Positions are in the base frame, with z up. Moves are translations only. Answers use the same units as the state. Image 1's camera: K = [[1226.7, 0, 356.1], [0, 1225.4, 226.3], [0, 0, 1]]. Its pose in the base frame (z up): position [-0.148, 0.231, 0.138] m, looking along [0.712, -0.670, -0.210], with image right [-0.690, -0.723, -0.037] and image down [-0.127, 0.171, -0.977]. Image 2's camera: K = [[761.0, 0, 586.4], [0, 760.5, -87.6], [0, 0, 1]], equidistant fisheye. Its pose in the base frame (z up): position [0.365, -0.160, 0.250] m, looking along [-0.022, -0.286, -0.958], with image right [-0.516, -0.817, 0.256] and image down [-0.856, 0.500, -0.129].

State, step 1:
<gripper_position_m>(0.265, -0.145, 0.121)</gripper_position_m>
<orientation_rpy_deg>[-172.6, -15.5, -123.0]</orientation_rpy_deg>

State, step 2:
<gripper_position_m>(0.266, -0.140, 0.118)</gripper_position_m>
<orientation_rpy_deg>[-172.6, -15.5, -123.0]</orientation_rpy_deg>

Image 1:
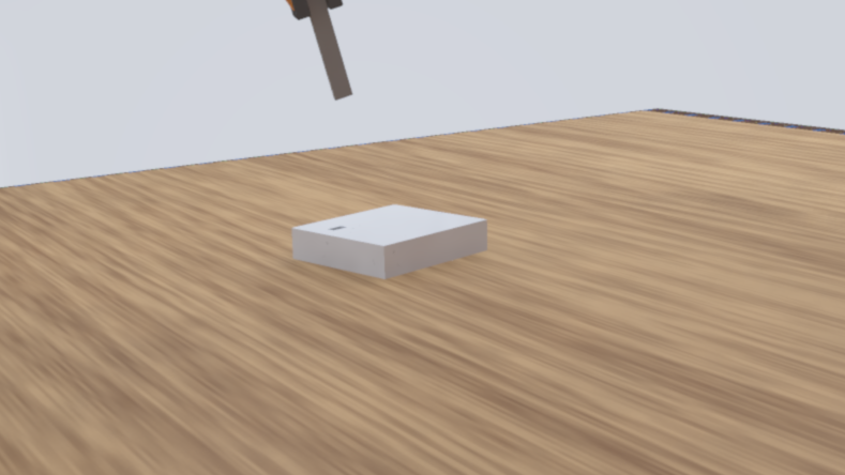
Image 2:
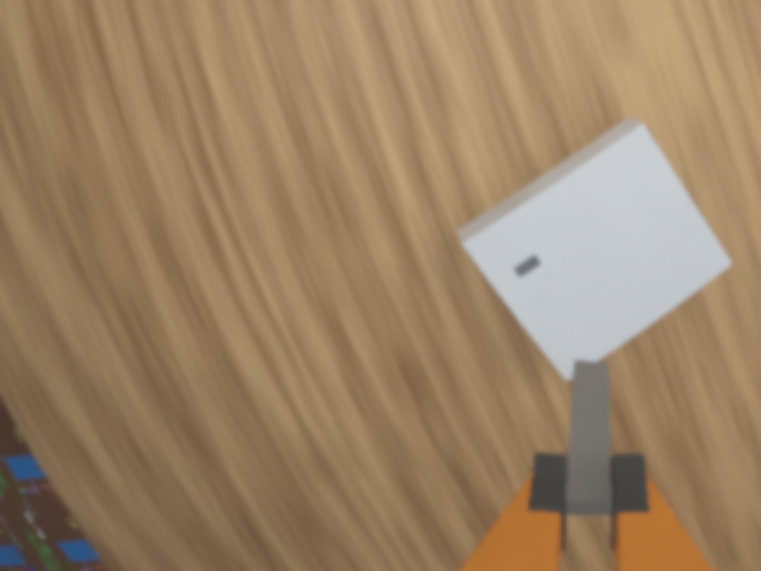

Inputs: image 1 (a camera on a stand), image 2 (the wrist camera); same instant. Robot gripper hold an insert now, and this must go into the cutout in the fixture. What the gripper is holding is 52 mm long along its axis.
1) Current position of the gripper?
(0.266, -0.140, 0.118)
